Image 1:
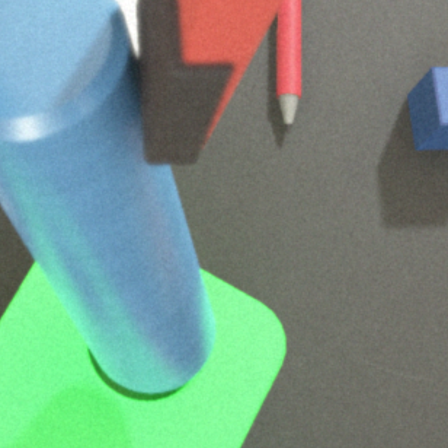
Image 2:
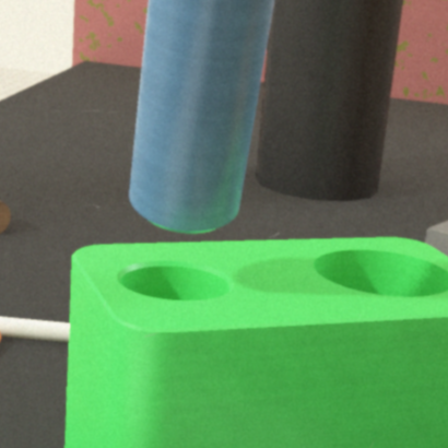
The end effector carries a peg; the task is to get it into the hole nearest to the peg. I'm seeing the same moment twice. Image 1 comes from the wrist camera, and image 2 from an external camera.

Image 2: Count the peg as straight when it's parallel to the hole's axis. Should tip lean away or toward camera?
toward
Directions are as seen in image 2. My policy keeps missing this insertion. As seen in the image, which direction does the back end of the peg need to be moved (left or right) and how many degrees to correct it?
Left, 3 degrees
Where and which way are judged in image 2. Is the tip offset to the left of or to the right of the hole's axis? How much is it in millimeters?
0.6 mm right
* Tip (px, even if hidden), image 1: (153, 333)
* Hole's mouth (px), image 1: (145, 340)
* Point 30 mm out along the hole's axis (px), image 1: (157, 320)
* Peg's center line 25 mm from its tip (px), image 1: (134, 291)
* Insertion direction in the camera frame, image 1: [0.02, 0.33, 0.94]
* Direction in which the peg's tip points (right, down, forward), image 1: [0.25, 0.50, 0.83]
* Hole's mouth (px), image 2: (175, 279)
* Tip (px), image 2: (183, 206)
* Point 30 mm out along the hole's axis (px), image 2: (184, 163)
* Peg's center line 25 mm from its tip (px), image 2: (195, 116)
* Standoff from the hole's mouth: 18.9 mm
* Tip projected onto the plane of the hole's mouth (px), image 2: (178, 278)
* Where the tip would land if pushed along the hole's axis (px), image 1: (146, 346)
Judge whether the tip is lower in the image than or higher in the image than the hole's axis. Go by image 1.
Lower
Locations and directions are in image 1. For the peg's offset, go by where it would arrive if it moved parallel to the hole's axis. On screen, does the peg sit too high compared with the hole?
No
